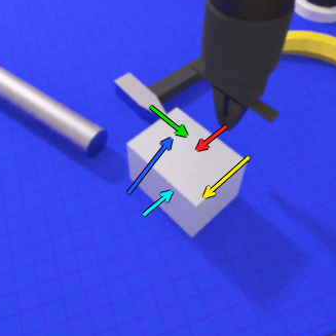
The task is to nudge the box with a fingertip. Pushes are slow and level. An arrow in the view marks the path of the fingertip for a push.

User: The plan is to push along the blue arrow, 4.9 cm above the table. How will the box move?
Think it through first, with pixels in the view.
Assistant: The push goes from (128, 192) to (170, 139).
In the view, it goes mostly up.
The center of mass is at (184, 170). Projected to the push's height, it's at (184, 162).
The push's line passes left of the center of mass.
Pushing up, left of the center of mass, turns it clockwise.
Answer: It slides, and turns clockwise by about 35° (seen from above).
